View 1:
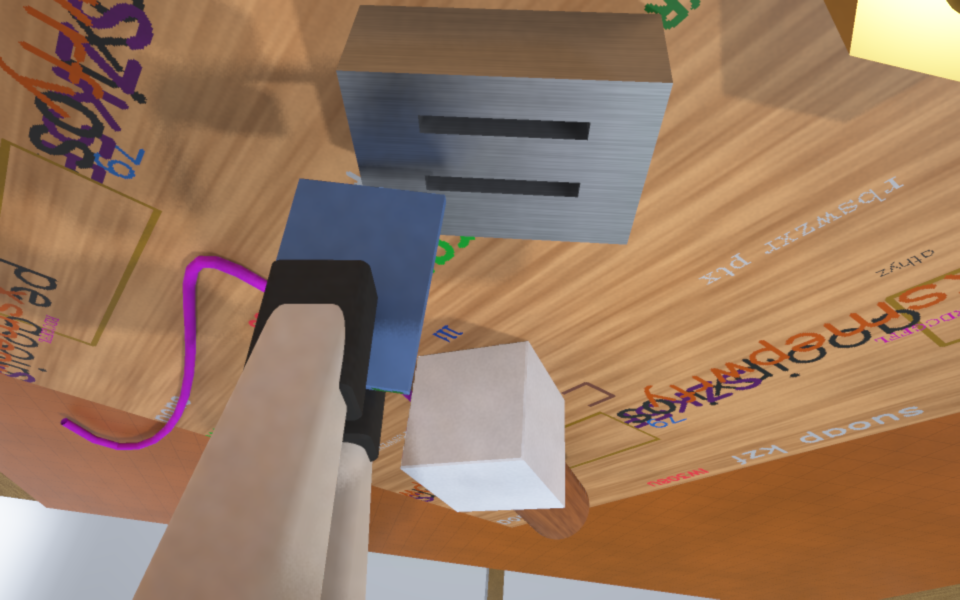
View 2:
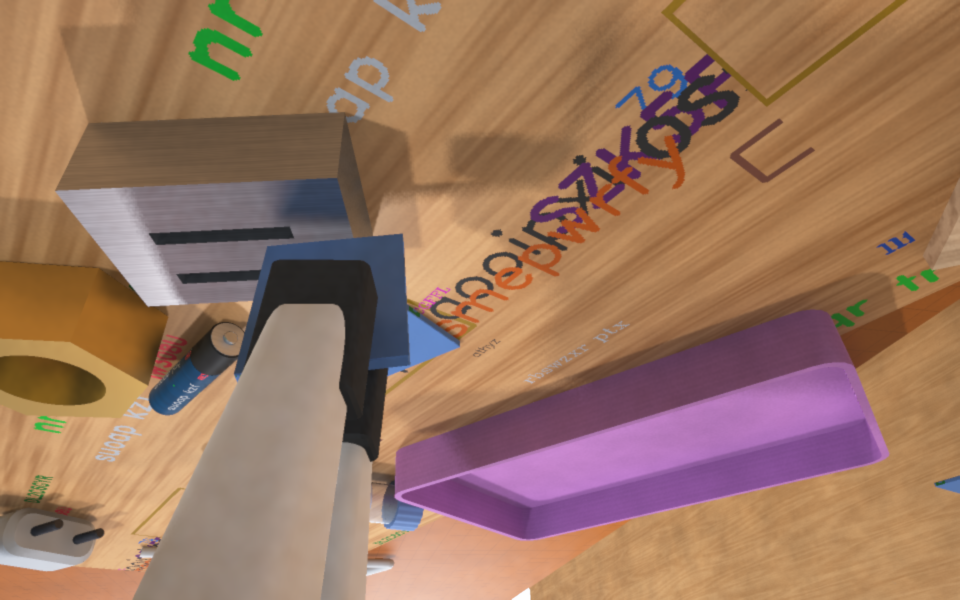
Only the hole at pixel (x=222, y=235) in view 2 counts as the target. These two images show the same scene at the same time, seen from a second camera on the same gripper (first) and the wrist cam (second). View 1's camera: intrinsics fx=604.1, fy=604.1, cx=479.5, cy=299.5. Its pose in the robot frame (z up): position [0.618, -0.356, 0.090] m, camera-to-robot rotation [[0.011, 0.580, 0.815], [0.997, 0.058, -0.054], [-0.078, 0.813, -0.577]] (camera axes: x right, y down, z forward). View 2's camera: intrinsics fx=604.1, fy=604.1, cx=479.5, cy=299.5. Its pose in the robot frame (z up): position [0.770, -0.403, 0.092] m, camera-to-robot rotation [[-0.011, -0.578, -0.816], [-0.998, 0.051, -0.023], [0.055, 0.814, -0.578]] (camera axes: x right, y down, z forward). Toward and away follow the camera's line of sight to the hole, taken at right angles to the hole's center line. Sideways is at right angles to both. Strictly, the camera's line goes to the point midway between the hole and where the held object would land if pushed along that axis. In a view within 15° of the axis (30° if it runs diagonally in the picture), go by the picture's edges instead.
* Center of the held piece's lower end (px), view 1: (373, 189)
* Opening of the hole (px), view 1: (501, 186)
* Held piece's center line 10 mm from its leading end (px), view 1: (359, 244)
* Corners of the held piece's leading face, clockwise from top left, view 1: (299, 177), (445, 194), (446, 200), (303, 184)
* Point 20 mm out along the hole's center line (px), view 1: (493, 284)
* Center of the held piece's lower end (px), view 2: (336, 243)
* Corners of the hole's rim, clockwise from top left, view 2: (148, 233), (289, 226), (294, 238), (156, 245)
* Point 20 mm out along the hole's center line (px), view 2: (198, 328)
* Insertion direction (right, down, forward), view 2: [-0.06, -0.81, 0.58]
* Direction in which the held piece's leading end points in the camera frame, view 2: [-0.13, -0.62, 0.77]
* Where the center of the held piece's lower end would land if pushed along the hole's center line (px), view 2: (337, 232)
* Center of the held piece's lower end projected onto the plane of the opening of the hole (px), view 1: (375, 177)
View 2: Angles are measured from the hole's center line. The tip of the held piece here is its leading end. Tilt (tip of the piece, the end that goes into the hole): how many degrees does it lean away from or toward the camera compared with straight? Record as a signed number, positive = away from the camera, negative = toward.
16°
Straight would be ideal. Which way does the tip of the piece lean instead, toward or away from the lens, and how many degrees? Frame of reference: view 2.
Away from the lens, 16°
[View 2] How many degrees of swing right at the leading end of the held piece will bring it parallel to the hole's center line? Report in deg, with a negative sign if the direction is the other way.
-2
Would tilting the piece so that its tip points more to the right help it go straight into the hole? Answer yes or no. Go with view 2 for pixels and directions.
no
